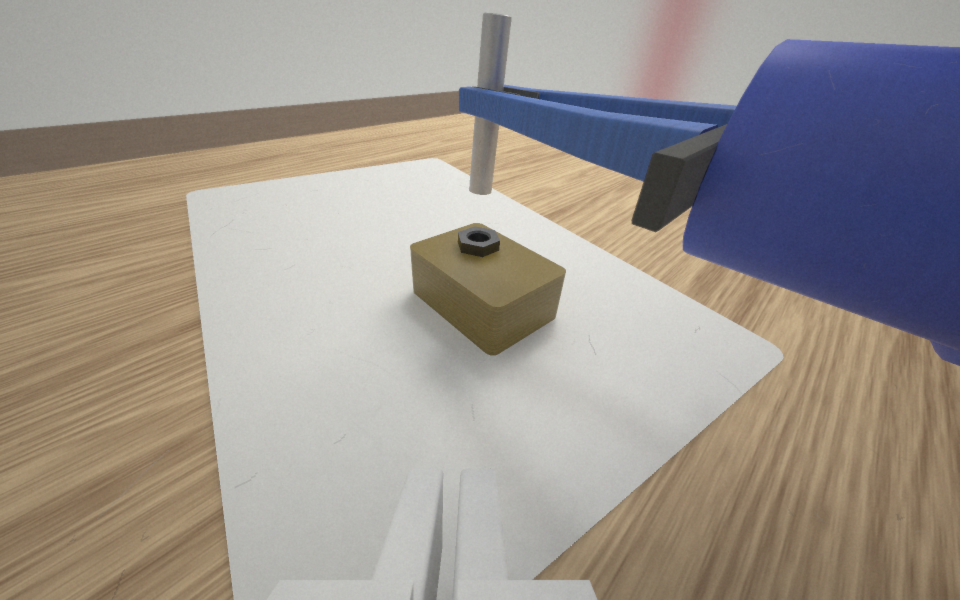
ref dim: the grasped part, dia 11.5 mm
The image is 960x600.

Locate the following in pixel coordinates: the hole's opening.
(478, 236)

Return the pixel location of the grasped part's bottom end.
(480, 190)

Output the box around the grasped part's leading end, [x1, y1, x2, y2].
[469, 186, 491, 194]

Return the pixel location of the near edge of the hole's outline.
(478, 241)

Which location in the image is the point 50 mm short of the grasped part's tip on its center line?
(491, 75)

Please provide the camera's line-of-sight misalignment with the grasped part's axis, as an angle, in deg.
71°

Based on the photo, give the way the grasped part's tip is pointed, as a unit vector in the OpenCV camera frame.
[-0.10, 0.81, 0.58]

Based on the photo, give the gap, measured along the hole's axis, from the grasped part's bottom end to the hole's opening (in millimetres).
26.1 mm

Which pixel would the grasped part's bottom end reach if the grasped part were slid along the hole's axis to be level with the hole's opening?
(478, 237)

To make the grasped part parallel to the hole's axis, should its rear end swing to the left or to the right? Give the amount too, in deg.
left, 3°

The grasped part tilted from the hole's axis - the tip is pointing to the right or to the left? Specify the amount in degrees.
left, 3°

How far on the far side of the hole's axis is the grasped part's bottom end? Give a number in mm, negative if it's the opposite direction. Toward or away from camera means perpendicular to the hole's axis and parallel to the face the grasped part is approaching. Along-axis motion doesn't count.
-1.5
